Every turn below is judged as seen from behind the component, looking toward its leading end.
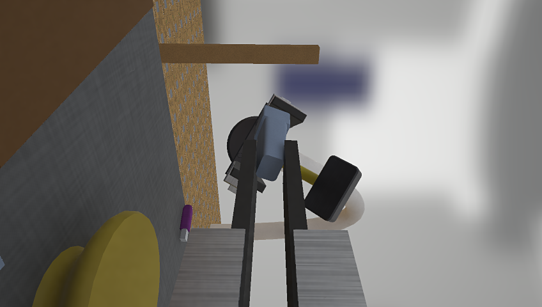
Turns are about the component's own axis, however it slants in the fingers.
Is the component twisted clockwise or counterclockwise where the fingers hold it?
clockwise

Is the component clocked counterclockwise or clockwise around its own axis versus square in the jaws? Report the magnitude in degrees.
clockwise, 19.7°

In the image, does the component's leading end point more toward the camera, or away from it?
away
